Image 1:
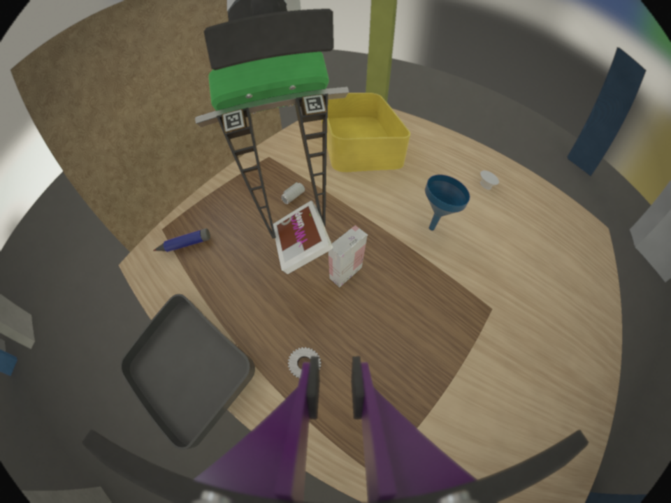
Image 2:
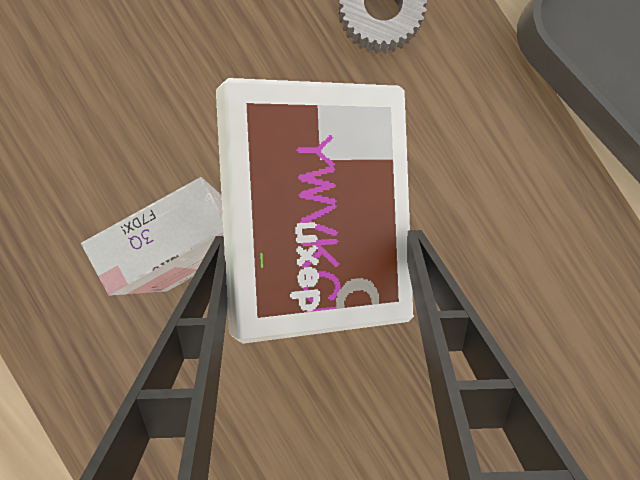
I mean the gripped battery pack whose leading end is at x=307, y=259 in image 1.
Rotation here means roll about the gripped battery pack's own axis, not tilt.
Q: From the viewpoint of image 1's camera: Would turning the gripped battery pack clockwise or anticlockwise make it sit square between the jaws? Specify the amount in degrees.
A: 23° clockwise
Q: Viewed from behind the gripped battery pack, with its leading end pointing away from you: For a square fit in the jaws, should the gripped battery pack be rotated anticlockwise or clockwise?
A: Anticlockwise
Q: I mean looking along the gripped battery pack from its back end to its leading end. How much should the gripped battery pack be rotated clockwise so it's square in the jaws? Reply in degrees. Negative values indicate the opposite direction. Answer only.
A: -23
